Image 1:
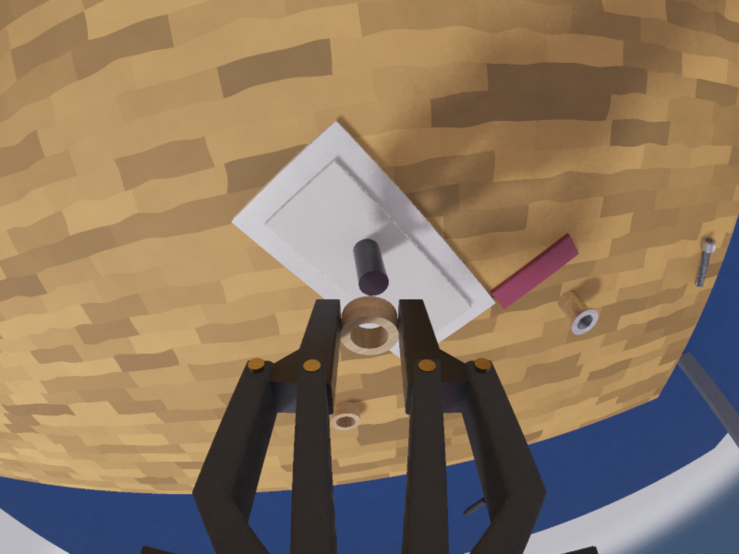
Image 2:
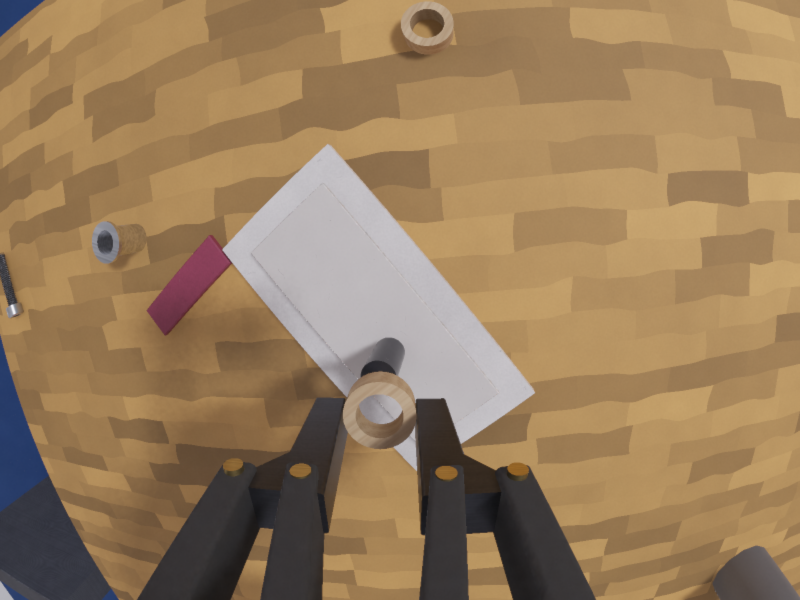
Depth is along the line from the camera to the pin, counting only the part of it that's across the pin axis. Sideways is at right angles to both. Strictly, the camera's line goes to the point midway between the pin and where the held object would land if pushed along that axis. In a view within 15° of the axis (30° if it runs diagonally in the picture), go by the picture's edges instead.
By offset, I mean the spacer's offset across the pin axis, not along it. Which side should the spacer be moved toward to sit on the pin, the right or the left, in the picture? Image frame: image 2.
left
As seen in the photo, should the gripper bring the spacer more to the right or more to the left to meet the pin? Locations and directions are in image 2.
It should bring it more to the left.
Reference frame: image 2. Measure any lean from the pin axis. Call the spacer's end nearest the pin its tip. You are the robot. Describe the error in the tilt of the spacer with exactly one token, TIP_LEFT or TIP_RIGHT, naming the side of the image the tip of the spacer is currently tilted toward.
TIP_LEFT
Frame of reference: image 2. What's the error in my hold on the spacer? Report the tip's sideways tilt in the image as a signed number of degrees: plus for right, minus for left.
-4.5°
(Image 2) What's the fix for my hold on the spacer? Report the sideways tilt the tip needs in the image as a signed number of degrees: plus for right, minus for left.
4.5°
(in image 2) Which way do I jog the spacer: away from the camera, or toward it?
away
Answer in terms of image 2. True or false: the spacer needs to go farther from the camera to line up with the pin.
True
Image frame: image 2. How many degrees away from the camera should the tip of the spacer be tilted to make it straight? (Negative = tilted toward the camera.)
-7.4°
